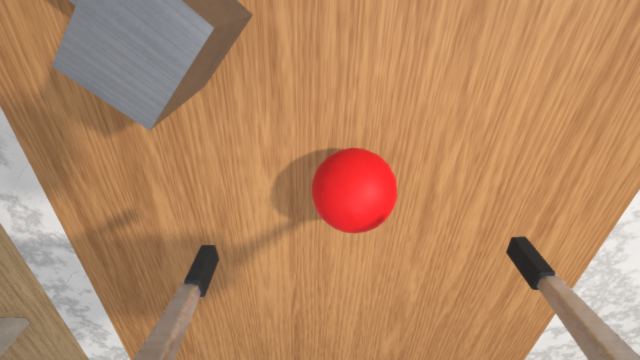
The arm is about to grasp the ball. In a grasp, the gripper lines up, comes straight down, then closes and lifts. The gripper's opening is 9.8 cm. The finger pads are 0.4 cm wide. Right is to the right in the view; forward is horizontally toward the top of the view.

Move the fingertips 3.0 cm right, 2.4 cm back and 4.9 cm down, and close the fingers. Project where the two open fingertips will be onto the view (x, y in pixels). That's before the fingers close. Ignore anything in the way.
(309, 218) and (502, 212)

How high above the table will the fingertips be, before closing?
3.3 cm

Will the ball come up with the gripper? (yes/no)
no

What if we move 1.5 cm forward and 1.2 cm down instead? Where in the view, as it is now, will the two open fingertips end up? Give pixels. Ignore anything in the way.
(220, 195) and (503, 186)

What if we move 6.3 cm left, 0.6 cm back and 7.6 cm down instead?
(147, 162) and (320, 156)

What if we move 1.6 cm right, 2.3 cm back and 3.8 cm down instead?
(281, 230) and (486, 224)

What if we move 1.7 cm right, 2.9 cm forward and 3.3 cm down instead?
(274, 135) and (531, 126)

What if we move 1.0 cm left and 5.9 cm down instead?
(231, 167) and (426, 161)

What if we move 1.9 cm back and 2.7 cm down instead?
(242, 240) and (463, 234)
